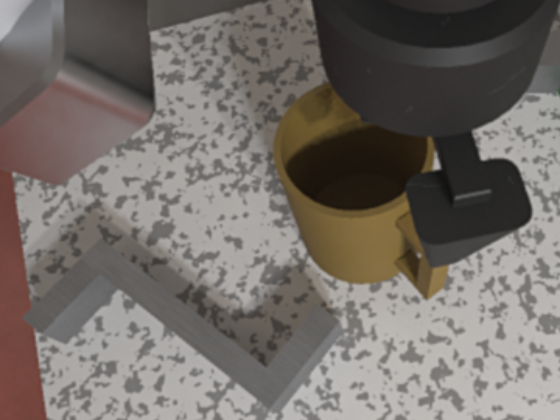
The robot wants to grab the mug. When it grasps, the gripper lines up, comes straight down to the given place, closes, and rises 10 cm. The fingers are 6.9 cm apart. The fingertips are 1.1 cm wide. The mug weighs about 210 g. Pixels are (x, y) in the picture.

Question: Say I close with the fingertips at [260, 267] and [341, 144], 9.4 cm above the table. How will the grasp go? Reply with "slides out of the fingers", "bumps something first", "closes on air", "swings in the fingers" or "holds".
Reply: closes on air
